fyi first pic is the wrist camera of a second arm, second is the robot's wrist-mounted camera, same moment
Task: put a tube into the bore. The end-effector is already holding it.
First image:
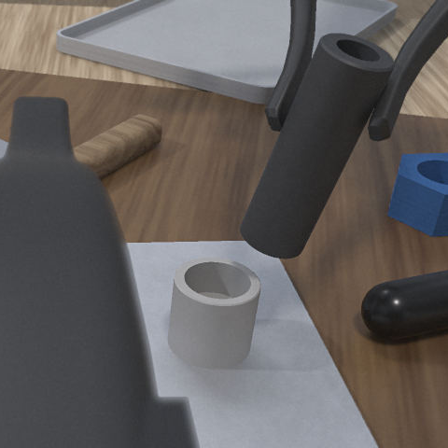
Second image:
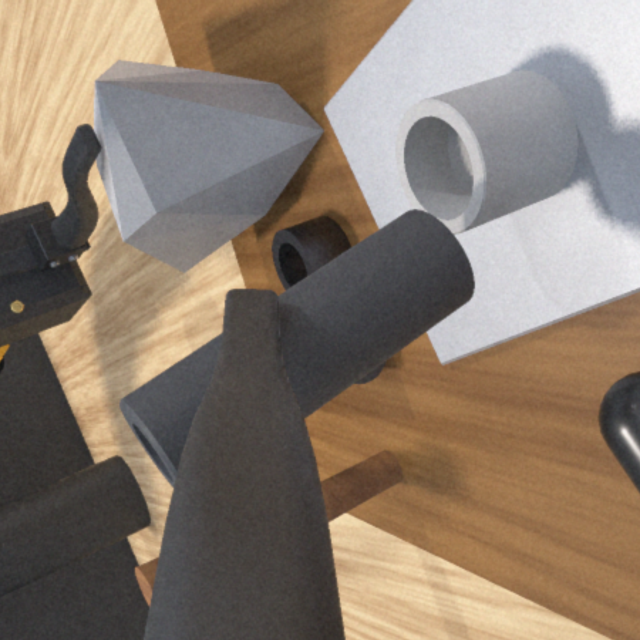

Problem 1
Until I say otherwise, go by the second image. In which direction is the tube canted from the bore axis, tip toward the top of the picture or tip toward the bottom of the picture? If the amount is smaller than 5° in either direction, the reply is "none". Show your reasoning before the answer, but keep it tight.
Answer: Tip at (435, 258)
50 mm back along its center line: (225, 402)
If it were straight, that would be at (209, 351)
The difference has a component of 55.8 px toward the bottom of the picture
At about 5.77 px/mm, that's 55.8 / 5.77 = 9.7 mm
Its rear end leans asin(9.7 / 50) = 11° that way, so its tip points toward the top of the picture
So: up

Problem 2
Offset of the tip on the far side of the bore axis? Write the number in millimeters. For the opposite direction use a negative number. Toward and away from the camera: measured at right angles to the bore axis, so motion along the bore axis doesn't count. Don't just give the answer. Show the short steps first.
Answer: The second image: tip at (435, 258), bore at (437, 169)
The first image: tip at (271, 237), bore at (217, 279)
Let g be the gap along the axis, d the offset away from the second image's camera, and s the offset downward in the second image
s ≈ 16.2 mm
In the second image it looks 5.1 mm out along the axis: 0.79 g + 0.61 d - 0.04 s = 5.1
In the first image it looks 15.9 mm out along the axis: 0.84 g - 0.54 d + 0.08 s = 15.9
Solving: g = 12.8 mm, d = -7.1 mm
So: -7.1

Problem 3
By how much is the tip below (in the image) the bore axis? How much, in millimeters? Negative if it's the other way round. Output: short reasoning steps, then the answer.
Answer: Tip at (435, 258), bore at (437, 169)
Gap along the axis ≈ 12.9 mm
Pushed straight in, it lands at (485, 237)
Its miss has a component of 81.1 px toward the bottom of the picture
Scale that way ≈ 4.99 px/mm
Offset = 81.1 / 4.99 = 16.3 mm
So: +16.3

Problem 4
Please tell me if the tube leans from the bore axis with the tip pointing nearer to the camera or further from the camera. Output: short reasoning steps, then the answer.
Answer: If it were straight, the tube would be seen about 54° from end-on
It's seen about 61° from end-on
Its rear end leans 61 - 54 = 7° further from the camera, so its tip points nearer to the camera
So: nearer
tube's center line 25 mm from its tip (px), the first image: (301, 173)
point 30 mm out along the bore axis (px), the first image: (229, 197)
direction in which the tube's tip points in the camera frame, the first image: [-0.21, 0.75, 0.63]
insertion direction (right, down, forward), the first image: [-0.03, 0.84, 0.55]
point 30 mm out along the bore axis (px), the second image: (316, 212)
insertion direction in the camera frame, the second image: [0.83, -0.38, 0.41]
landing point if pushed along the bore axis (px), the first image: (265, 270)

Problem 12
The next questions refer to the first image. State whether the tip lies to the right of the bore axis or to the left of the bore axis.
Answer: right
